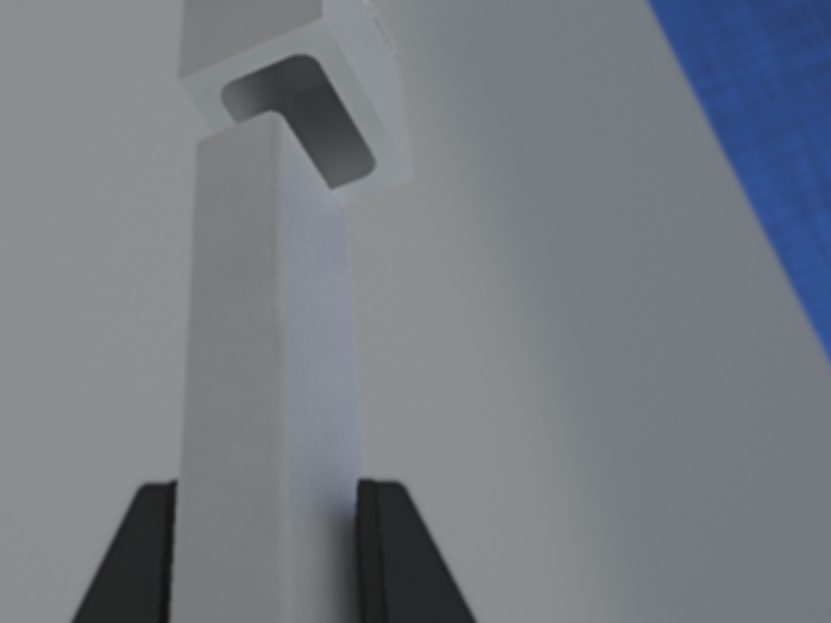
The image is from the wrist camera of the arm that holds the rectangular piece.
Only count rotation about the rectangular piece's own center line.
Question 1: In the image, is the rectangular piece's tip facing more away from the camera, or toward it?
away
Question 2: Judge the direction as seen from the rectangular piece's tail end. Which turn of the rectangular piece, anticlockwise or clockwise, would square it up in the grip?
clockwise
